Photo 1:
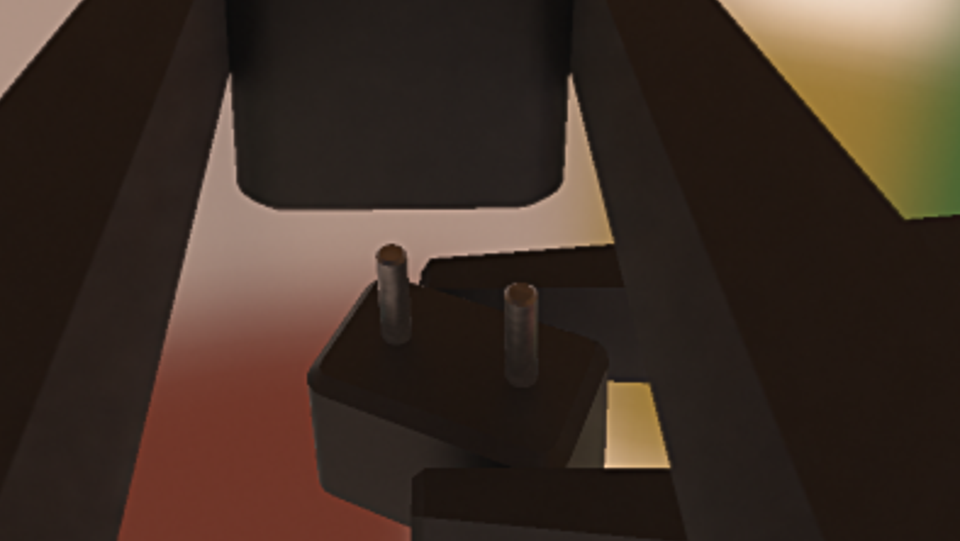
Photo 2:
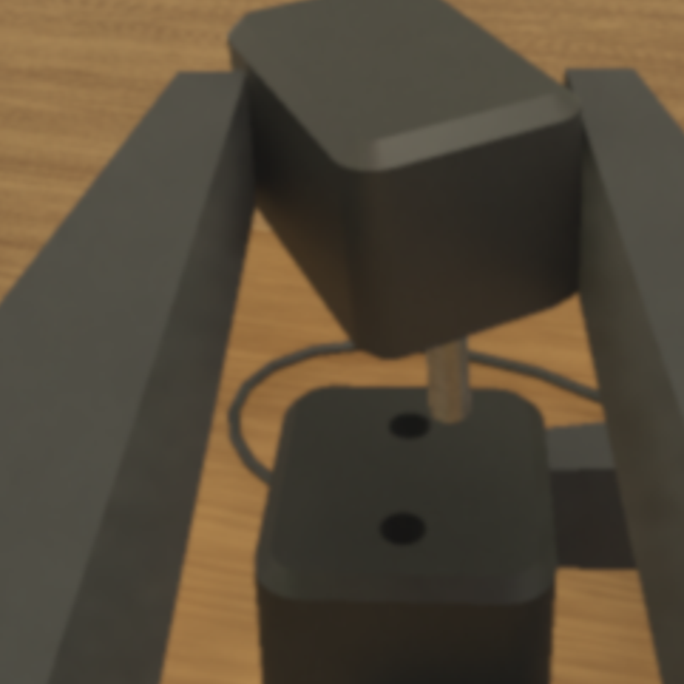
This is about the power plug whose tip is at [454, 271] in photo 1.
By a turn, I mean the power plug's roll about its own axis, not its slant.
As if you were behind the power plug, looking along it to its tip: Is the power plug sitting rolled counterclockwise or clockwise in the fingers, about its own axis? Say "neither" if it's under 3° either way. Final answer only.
Counterclockwise

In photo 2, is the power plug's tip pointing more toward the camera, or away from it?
Away
